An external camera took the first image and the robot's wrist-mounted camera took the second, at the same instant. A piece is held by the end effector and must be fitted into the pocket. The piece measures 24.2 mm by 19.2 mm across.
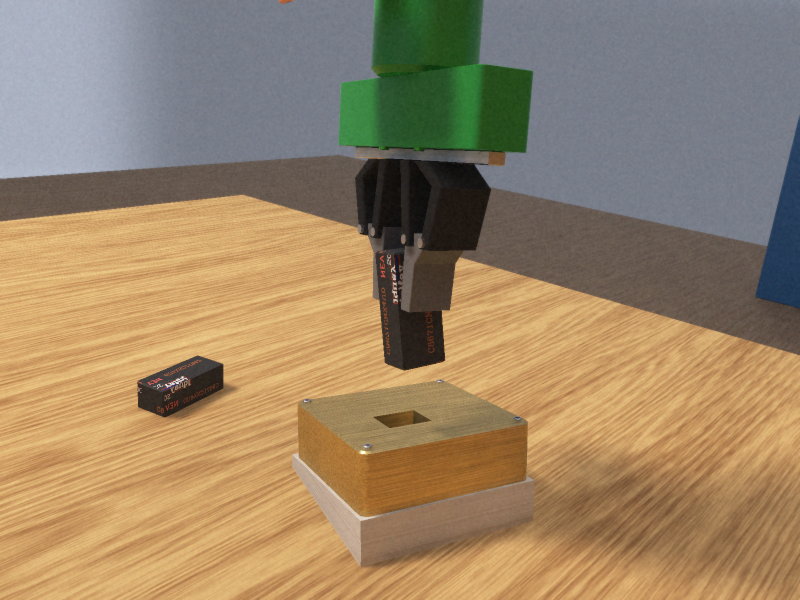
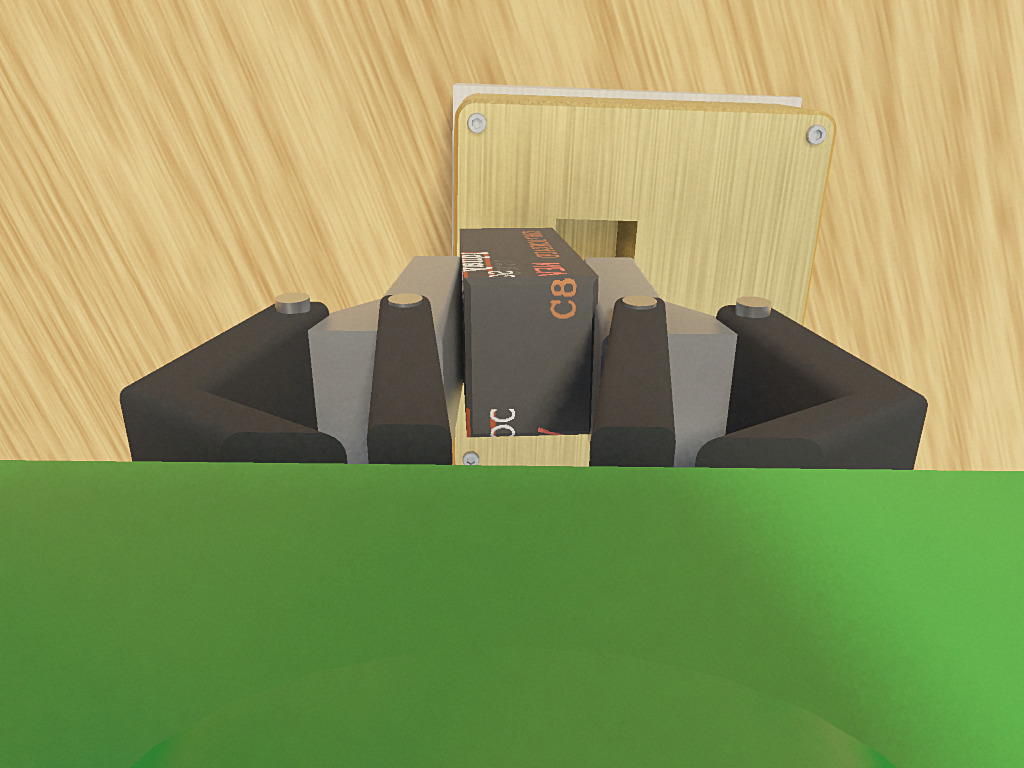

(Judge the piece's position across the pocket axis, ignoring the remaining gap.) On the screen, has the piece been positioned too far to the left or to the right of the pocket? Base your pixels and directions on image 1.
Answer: It has been positioned too far to the right.
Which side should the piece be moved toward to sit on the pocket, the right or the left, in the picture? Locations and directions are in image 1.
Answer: left
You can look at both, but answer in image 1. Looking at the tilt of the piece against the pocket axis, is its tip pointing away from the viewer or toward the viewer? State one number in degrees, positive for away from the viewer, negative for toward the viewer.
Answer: -1
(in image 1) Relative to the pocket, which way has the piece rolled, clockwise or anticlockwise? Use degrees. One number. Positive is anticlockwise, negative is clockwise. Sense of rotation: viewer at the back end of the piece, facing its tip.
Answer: 2
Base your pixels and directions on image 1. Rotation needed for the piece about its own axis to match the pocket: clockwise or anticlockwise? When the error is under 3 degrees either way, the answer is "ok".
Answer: ok
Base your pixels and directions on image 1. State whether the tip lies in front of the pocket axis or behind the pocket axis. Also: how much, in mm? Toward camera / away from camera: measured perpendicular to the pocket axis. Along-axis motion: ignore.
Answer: 22.7 mm in front
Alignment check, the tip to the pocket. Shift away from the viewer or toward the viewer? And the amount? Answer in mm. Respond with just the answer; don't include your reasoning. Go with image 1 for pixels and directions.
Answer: 22.7 mm away
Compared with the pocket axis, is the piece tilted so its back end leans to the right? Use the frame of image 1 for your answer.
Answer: no
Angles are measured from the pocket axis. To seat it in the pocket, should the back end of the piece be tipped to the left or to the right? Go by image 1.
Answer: right
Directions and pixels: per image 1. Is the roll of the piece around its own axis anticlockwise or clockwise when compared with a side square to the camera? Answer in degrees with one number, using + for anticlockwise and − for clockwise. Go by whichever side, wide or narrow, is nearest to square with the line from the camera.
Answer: 29
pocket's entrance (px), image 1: x=402, y=418
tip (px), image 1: x=414, y=363
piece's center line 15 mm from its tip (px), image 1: x=412, y=334
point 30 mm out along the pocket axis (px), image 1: x=402, y=365
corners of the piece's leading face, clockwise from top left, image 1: x=387, y=364, x=425, y=356, x=442, y=362, x=404, y=370
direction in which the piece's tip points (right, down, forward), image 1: [0.08, 0.98, 0.17]
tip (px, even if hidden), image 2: x=505, y=285
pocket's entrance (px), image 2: x=593, y=269
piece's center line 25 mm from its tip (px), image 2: x=514, y=311
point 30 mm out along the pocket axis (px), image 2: x=608, y=301
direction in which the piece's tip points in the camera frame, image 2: [-0.07, -0.30, 0.95]
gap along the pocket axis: 37.0 mm
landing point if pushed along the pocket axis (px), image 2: x=503, y=248
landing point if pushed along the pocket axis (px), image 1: x=414, y=433
